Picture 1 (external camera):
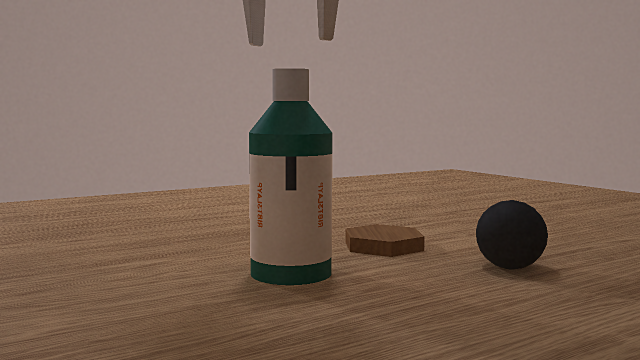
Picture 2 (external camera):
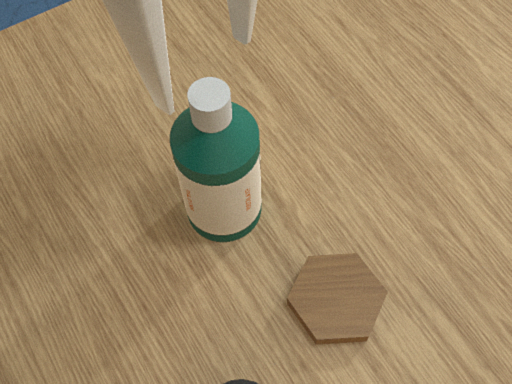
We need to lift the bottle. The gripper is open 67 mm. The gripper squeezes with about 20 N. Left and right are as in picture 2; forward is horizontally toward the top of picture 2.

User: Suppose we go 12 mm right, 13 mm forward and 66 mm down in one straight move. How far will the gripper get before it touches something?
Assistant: About 55 mm
